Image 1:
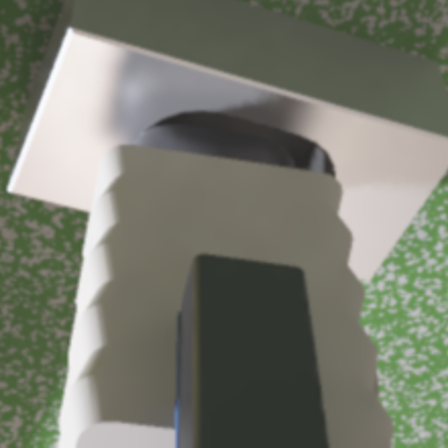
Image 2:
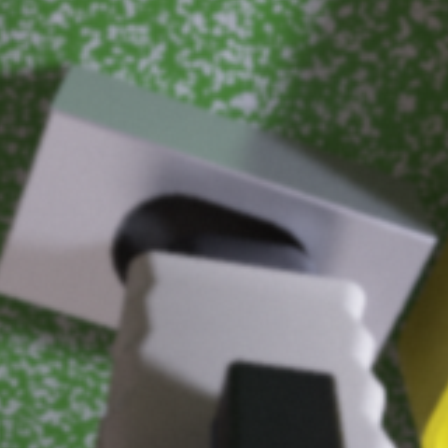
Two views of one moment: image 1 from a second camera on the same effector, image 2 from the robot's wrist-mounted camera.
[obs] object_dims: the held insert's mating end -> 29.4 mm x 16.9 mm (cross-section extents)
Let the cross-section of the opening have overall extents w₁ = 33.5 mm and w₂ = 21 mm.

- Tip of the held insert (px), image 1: [210, 168]
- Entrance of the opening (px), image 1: [234, 171]
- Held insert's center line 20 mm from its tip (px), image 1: [212, 253]
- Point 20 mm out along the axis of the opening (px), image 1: [240, 265]
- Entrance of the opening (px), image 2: [211, 263]
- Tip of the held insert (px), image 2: [236, 276]
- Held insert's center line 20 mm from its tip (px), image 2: [237, 358]
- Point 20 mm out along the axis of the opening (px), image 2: [208, 332]
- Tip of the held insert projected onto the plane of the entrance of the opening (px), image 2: [235, 273]
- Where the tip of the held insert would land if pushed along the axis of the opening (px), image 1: [209, 164]

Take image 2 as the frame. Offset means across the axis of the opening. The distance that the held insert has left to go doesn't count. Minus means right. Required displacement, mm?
4 mm

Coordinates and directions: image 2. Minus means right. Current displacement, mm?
-4 mm

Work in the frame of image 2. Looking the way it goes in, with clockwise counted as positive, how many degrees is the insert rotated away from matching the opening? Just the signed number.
-10

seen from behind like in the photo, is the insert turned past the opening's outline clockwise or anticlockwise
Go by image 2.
anticlockwise

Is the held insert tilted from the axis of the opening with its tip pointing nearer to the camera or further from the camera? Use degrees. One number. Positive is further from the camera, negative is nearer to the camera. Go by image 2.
-6

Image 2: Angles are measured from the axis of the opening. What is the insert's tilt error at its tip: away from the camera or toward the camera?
The tip is off by 6° toward the camera.

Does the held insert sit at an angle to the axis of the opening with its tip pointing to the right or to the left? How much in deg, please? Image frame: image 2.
Left, 1 degree

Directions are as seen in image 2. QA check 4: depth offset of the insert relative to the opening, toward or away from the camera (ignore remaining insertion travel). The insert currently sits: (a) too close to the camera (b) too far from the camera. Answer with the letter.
b

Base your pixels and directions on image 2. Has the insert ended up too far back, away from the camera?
Yes

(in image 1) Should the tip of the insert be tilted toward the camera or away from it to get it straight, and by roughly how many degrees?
Toward the camera, 6°

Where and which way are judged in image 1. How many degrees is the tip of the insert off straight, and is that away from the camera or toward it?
6°, away from the camera
